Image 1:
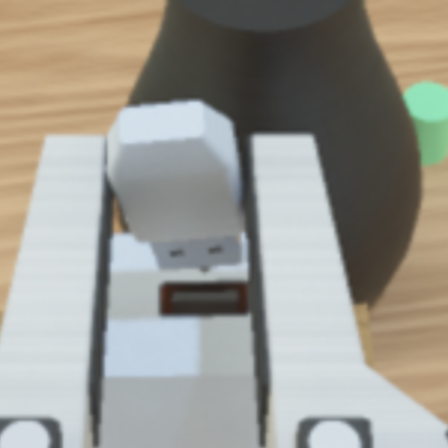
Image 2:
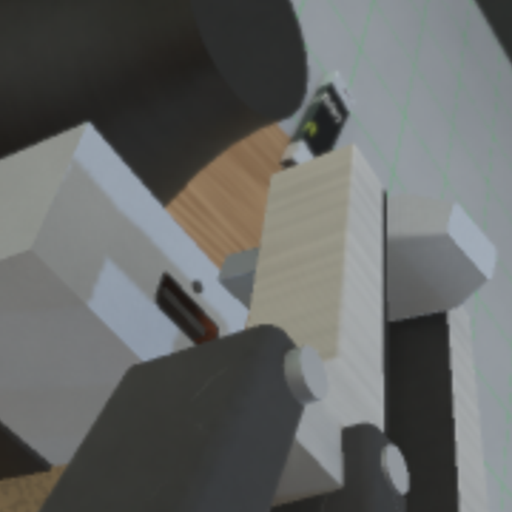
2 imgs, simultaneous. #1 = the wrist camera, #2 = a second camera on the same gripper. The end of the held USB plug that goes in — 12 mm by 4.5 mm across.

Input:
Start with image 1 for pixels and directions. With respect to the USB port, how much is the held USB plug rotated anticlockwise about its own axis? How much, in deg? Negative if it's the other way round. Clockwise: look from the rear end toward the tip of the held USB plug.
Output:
1.0
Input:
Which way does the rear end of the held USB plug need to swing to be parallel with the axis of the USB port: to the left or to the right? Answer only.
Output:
Right
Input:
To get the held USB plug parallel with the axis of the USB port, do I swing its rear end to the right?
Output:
Yes
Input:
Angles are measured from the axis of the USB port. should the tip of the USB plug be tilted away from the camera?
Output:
no
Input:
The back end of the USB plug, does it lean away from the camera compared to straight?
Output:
No
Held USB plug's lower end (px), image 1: (201, 253)
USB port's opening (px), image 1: (204, 298)
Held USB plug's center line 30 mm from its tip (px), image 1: (169, 148)
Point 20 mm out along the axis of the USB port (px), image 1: (198, 217)
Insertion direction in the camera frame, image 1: [0.06, 0.73, 0.68]
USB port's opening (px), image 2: (187, 315)
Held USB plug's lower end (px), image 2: (248, 293)
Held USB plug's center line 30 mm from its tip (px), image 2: (430, 252)
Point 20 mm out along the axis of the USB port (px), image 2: (307, 280)
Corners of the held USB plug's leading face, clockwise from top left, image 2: (226, 254), (280, 306), (271, 332), (214, 280)
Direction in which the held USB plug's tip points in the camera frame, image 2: [-0.78, 0.28, 0.55]
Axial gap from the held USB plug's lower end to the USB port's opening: 10 mm
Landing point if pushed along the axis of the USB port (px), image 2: (188, 311)
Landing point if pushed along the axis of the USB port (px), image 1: (204, 294)
